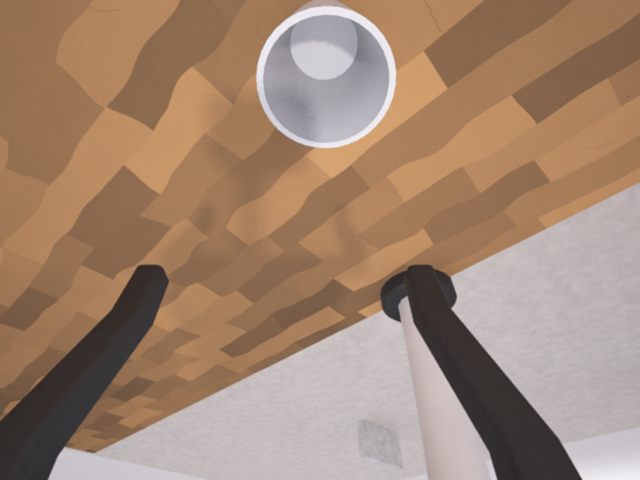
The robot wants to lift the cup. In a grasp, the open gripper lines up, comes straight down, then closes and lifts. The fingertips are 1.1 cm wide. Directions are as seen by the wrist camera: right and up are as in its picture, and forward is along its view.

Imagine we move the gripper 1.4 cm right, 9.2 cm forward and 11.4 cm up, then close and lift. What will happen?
It's held firmly, and lifts cleanly.

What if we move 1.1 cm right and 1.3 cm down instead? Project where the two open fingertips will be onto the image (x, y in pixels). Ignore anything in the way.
(198, 312) and (437, 312)

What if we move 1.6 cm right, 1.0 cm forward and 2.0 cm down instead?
(218, 324) and (440, 324)

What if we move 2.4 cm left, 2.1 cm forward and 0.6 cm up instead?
(130, 256) and (336, 256)

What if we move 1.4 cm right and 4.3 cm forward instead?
(235, 266) and (414, 265)
